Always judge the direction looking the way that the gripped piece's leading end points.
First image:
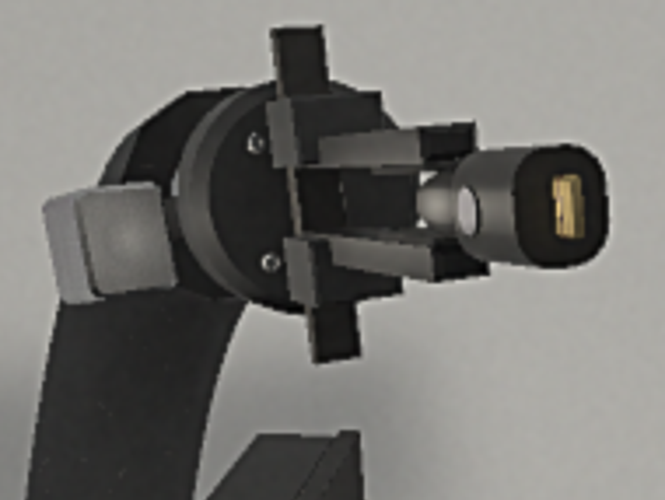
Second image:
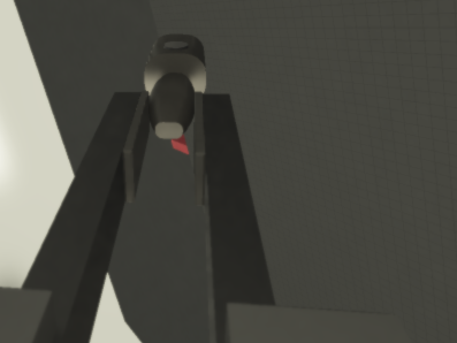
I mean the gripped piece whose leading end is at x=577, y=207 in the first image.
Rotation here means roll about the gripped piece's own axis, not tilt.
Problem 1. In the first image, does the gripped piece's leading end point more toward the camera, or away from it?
toward

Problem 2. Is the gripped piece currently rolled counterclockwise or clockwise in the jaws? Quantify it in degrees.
0°
